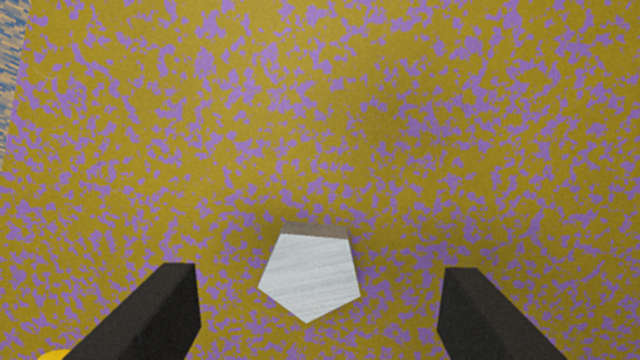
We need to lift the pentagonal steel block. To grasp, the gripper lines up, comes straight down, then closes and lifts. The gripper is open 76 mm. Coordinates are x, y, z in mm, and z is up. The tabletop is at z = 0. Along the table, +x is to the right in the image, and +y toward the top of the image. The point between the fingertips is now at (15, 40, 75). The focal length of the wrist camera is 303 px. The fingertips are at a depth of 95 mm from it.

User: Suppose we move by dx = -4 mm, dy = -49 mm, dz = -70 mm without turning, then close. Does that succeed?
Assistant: Yes
